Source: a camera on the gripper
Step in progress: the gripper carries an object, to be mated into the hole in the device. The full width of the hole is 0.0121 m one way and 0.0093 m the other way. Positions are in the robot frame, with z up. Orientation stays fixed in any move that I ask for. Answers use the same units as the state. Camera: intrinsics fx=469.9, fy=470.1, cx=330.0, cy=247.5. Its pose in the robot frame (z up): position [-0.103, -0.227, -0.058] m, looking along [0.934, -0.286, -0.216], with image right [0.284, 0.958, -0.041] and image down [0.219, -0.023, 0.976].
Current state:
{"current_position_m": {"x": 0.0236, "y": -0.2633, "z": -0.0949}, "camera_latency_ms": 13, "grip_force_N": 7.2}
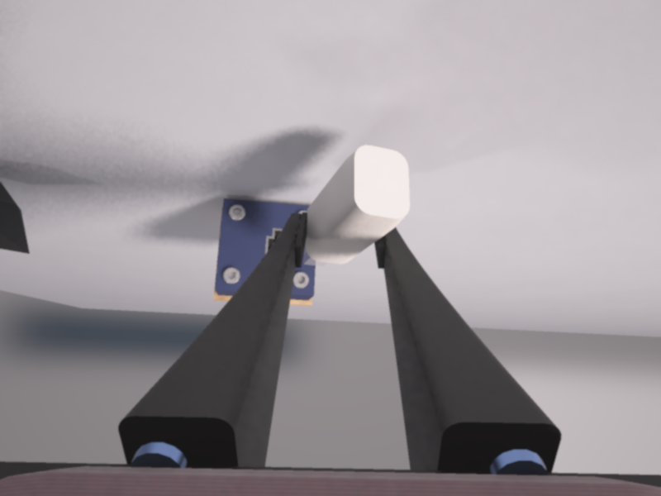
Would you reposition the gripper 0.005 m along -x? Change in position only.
{"x": -0.0050, "y": 0.0000, "z": 0.0000}
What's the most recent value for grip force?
7.2 N
